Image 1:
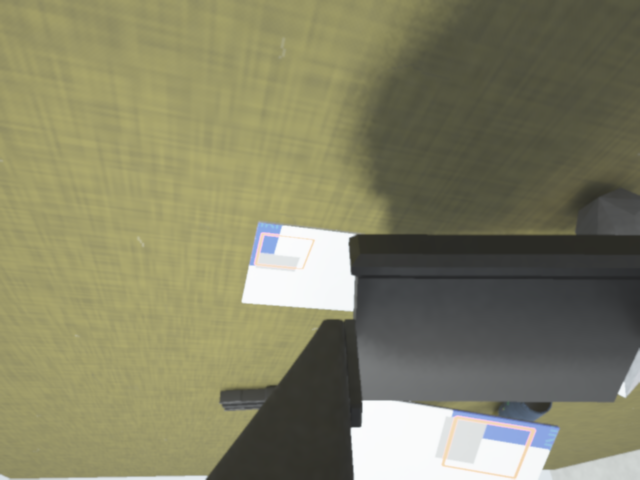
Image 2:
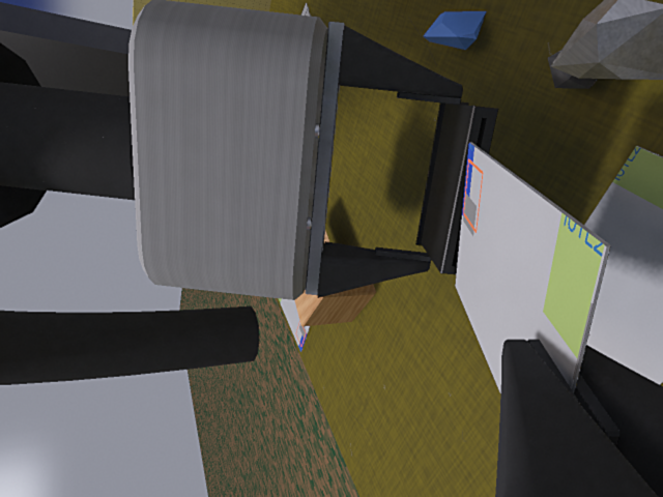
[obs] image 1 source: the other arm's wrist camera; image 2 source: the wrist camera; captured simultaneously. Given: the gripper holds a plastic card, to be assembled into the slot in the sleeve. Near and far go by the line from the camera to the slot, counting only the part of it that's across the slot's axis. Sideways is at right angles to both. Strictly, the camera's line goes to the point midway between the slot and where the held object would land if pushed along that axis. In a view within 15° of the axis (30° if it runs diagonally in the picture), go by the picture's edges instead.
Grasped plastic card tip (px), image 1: [446, 408]
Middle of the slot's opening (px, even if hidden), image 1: [476, 387]
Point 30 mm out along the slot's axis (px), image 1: [458, 463]
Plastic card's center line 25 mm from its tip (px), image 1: [428, 475]
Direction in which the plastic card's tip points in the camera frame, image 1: [0.08, -0.91, -0.41]
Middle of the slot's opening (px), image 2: [468, 196]
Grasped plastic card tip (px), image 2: [462, 219]
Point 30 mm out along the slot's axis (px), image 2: [500, 218]
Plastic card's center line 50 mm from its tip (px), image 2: [507, 287]
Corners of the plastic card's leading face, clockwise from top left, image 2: [468, 146], [471, 146], [457, 282], [455, 282]
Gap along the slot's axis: 5 mm
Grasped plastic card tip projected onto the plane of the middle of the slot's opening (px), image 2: [458, 215]
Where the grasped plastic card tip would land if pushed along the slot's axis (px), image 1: [449, 394]

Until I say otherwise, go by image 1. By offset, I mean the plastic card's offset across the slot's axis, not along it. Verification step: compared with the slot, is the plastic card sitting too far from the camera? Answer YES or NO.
NO

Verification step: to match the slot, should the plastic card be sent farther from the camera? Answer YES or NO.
YES

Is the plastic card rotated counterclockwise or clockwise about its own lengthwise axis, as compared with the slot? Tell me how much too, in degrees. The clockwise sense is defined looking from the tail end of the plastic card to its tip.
Counterclockwise, 7°

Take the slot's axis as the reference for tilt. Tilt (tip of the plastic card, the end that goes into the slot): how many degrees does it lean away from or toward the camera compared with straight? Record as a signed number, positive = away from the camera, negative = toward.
6°

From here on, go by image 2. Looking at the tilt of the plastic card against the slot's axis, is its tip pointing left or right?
Right

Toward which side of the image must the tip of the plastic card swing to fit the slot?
Left
